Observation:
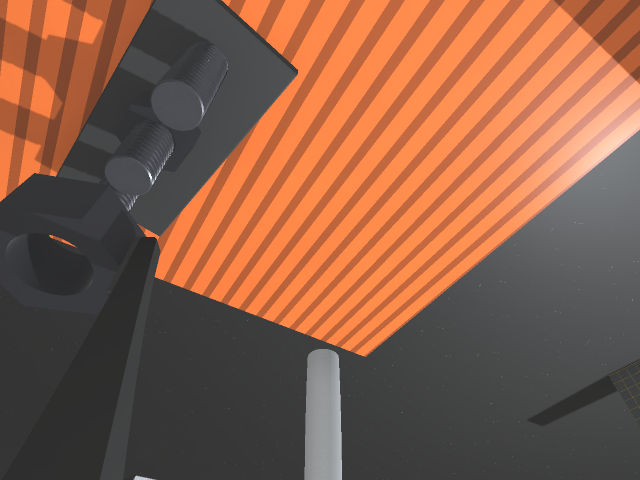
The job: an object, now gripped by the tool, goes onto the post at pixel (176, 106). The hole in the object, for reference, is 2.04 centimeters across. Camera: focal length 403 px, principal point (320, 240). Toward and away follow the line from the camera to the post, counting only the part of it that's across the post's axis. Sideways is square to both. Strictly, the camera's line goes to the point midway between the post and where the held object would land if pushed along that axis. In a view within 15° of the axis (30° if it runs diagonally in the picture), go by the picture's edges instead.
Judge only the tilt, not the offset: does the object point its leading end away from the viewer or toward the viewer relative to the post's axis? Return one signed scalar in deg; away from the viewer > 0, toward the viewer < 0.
4.4

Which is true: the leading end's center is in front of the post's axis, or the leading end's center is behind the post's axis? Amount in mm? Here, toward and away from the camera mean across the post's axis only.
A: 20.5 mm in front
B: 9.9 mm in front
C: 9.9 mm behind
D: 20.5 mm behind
D

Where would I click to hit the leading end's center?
(80, 227)

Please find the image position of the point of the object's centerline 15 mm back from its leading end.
(54, 261)

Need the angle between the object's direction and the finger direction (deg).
4.1°

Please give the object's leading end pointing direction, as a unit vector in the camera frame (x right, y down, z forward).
[-0.03, -0.59, 0.81]

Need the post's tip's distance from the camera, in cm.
16.4 cm

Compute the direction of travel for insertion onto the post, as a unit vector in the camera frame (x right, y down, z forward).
[0.01, -0.65, 0.76]

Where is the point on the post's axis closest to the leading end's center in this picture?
(119, 187)

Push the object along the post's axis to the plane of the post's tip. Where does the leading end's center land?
(145, 140)
